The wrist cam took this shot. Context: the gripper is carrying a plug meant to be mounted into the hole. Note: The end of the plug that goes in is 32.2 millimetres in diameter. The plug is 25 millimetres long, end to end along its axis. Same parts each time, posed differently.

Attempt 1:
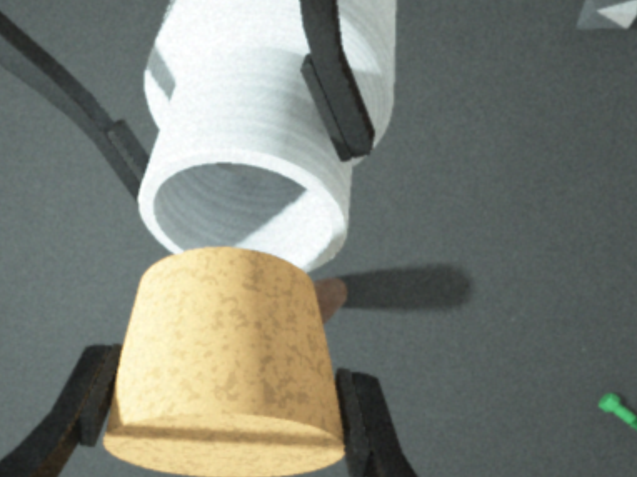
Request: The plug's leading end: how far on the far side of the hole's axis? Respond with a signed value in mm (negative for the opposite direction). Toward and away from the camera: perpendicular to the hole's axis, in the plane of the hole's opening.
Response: -0.2
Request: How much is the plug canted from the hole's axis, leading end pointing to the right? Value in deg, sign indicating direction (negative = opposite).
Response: -9

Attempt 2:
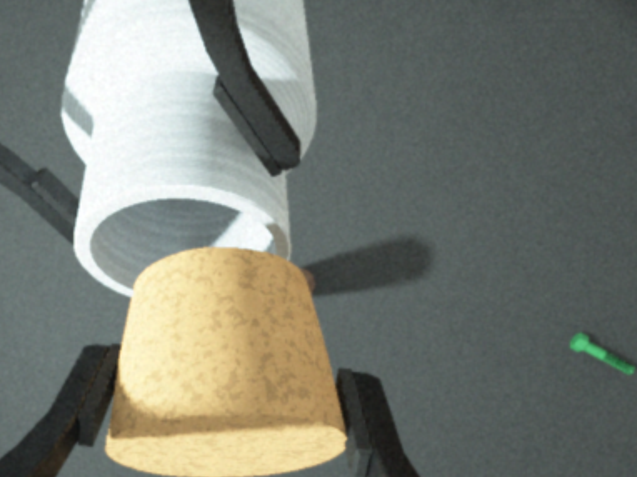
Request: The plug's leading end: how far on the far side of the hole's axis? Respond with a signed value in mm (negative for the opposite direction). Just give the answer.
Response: -1.0
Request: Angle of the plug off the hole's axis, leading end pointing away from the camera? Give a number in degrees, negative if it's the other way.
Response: 0
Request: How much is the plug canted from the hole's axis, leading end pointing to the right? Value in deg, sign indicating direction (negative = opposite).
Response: -2

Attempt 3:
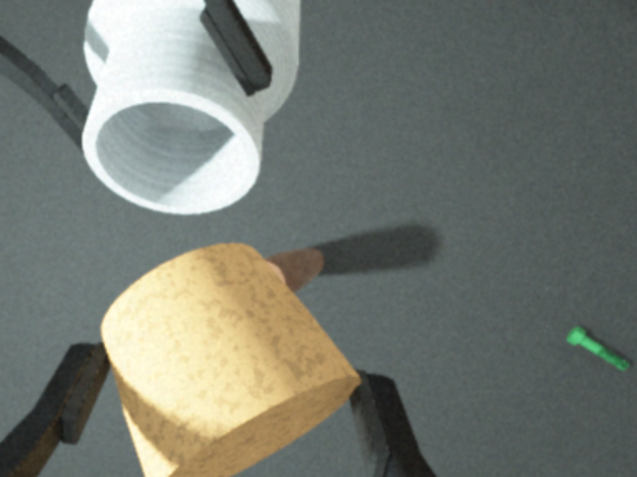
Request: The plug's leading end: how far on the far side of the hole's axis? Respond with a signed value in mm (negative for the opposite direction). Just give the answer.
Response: -8.8
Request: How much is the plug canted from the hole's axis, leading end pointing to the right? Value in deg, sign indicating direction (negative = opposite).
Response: -33
